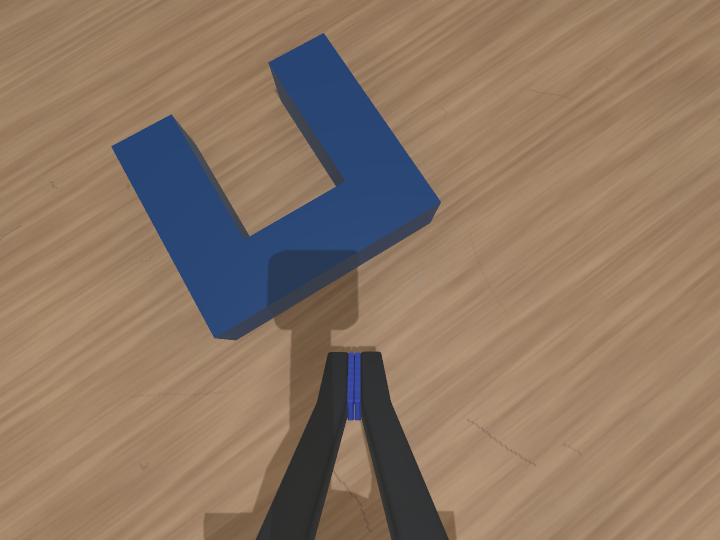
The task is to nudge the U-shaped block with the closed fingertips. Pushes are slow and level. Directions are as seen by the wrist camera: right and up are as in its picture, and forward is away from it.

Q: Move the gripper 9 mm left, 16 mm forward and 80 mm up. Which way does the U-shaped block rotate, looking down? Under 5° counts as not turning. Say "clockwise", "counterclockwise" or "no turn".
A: counterclockwise

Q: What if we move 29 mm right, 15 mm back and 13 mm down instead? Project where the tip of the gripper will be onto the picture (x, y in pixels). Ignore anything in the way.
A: (443, 413)

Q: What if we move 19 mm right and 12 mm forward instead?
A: (404, 354)

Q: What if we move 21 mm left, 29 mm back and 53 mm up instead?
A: (280, 201)

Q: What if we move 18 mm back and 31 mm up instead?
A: (354, 276)
